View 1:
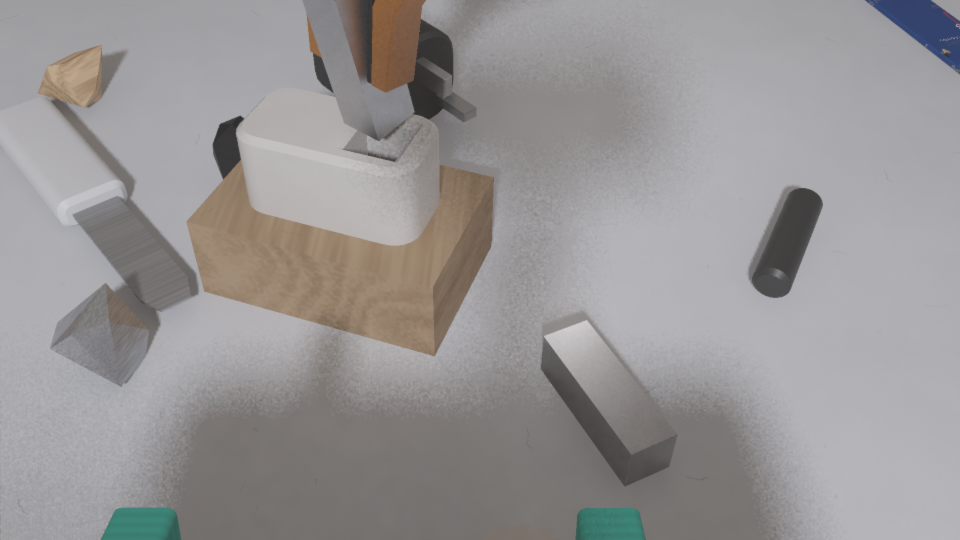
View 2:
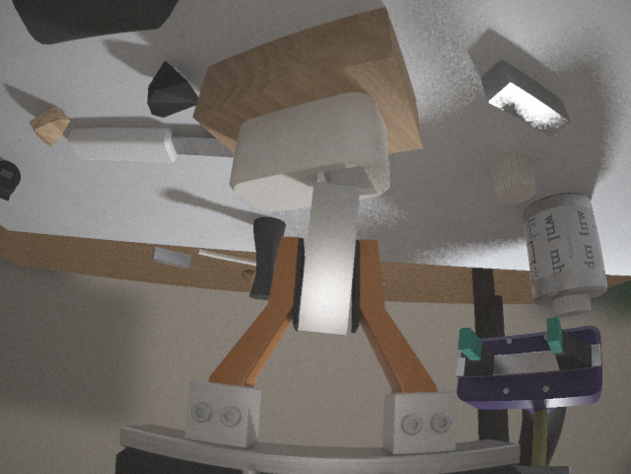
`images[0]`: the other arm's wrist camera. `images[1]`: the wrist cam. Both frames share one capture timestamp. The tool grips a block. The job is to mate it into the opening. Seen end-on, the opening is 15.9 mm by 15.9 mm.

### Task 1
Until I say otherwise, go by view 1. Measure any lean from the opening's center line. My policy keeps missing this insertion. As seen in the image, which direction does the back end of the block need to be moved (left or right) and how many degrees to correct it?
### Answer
Right, 10 degrees
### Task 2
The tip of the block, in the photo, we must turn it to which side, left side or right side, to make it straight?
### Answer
left
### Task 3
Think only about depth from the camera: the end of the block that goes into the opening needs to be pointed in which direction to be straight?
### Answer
Toward the camera
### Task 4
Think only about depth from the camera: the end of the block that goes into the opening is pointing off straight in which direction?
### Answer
Away from the camera
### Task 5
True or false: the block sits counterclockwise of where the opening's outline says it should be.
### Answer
False.
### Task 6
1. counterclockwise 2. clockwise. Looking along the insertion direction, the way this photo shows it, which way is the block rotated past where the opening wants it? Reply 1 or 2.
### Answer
2
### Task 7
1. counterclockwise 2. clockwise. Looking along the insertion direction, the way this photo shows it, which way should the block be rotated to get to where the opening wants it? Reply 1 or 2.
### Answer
1
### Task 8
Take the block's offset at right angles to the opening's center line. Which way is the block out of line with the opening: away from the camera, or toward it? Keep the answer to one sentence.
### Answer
It is out of line away from the camera.
